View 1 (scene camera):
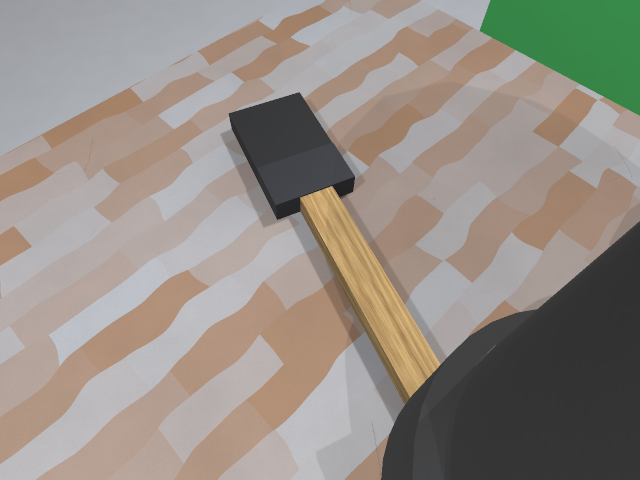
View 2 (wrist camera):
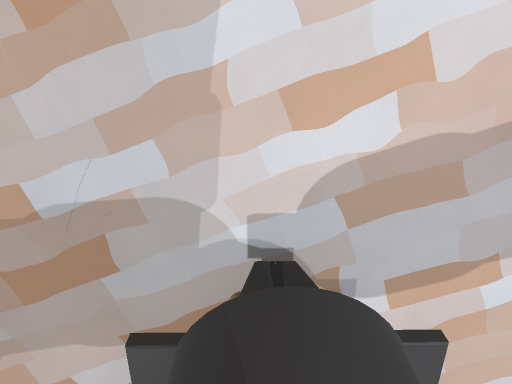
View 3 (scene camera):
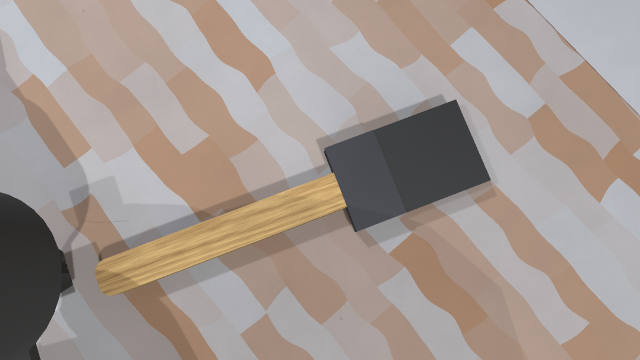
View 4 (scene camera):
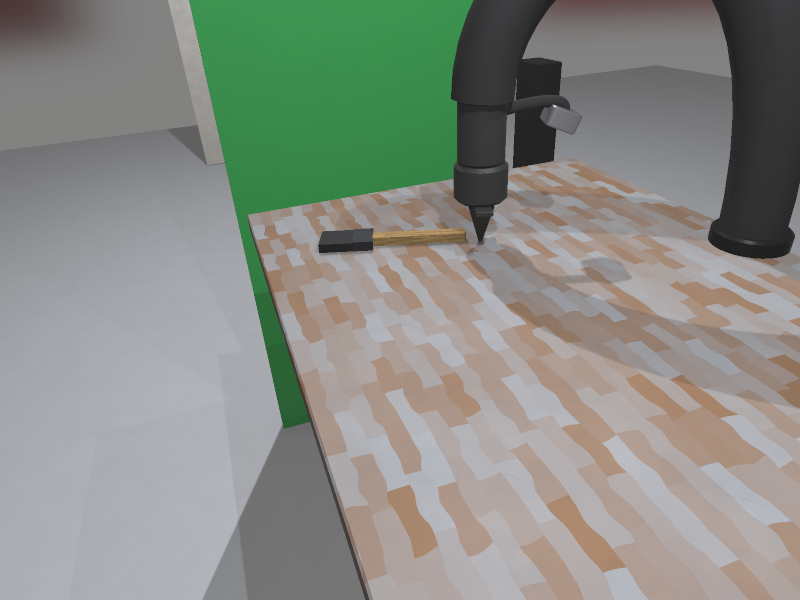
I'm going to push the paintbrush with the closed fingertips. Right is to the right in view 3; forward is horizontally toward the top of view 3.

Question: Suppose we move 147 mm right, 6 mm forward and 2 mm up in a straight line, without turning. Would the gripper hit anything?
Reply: Yes
